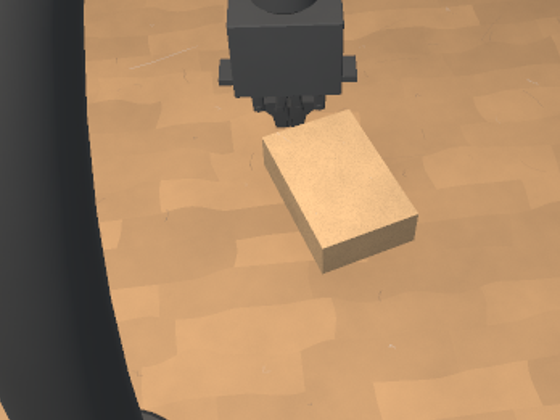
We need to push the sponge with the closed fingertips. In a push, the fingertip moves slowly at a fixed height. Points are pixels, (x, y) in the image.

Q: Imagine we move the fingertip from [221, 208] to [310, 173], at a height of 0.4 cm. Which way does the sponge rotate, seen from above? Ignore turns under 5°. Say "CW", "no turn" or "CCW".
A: CW
